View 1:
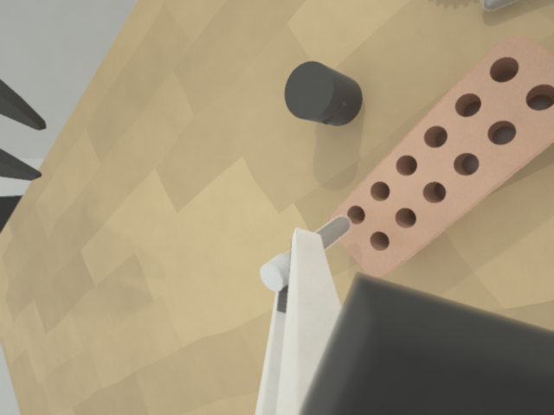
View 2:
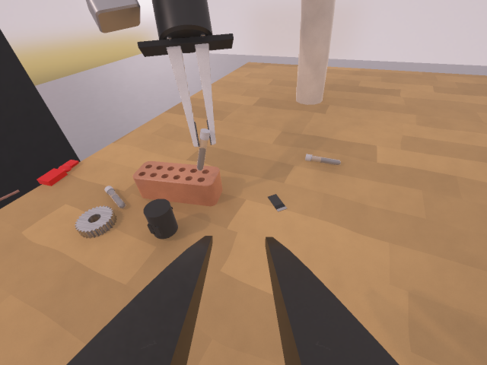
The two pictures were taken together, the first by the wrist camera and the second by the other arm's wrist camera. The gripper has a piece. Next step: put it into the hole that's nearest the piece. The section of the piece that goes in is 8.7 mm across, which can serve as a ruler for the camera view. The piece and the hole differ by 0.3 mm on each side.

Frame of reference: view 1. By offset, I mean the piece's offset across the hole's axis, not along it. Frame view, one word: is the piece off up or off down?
down
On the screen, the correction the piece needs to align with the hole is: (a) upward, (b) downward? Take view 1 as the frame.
(a) upward
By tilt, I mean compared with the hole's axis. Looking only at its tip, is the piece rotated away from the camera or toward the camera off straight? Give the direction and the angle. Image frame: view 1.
Toward the camera, 11°
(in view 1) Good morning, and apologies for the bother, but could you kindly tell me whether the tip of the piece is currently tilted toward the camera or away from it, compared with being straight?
Toward
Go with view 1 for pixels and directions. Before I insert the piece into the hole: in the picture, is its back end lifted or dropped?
Dropped
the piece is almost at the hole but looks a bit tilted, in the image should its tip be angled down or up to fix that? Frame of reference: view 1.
its tip should be angled down.
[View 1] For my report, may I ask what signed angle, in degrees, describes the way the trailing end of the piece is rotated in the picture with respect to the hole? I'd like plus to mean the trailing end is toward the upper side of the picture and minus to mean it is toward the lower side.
-12°
